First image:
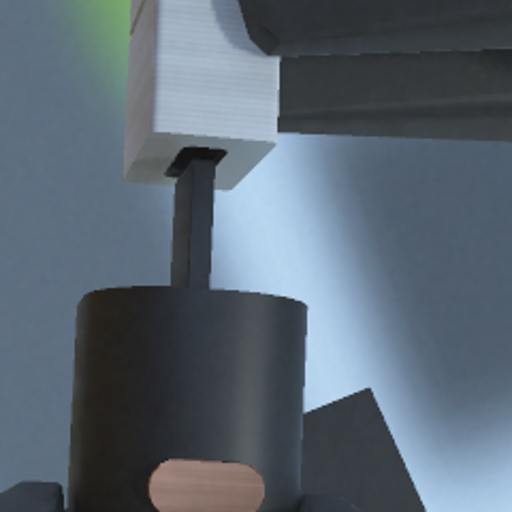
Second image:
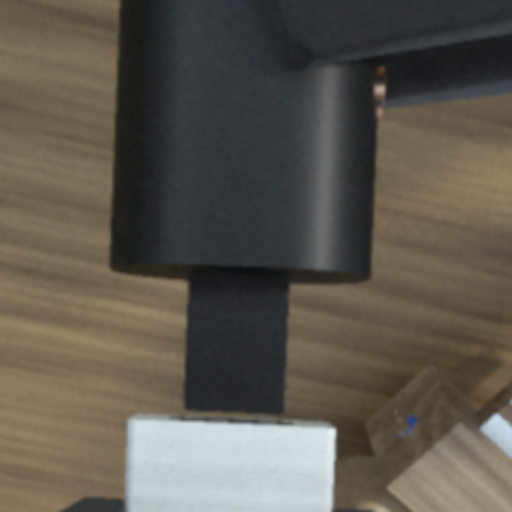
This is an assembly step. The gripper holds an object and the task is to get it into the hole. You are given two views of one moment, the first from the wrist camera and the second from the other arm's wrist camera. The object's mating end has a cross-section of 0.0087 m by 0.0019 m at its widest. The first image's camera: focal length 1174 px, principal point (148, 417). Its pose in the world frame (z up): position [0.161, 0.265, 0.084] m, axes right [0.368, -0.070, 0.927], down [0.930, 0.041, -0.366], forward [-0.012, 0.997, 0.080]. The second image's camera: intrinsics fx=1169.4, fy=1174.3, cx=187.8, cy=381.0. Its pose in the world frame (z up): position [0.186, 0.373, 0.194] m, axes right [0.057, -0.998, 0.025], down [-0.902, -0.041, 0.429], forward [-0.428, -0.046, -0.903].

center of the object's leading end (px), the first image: (194, 171)
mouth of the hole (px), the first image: (194, 163)
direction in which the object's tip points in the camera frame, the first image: [0.05, -1.00, 0.04]
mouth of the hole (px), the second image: (231, 420)
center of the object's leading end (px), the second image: (233, 412)
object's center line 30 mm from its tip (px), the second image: (248, 61)
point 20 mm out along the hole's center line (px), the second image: (241, 187)
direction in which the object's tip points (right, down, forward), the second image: [-0.04, 1.00, 0.02]
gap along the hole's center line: 0.7 mm
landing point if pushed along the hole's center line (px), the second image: (233, 420)
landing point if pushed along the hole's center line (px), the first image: (194, 163)

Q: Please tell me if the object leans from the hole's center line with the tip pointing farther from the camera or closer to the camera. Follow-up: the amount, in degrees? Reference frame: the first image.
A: 0.0°

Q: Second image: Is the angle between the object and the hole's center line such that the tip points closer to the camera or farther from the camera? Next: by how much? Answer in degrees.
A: closer, 0.2°
